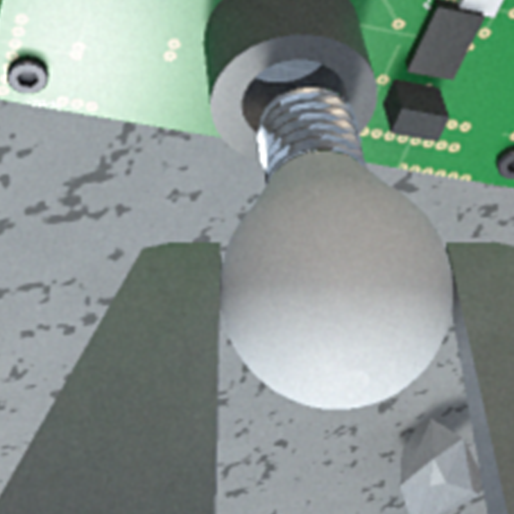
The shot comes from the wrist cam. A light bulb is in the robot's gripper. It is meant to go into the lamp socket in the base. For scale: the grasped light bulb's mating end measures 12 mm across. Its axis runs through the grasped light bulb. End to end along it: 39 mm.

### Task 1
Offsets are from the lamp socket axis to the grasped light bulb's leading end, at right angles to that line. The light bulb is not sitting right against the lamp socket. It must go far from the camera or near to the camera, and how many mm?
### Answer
Near to the camera, by 1 mm.
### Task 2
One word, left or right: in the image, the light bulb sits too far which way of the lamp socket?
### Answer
right
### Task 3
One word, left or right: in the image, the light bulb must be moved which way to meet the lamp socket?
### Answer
left
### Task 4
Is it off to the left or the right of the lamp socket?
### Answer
right
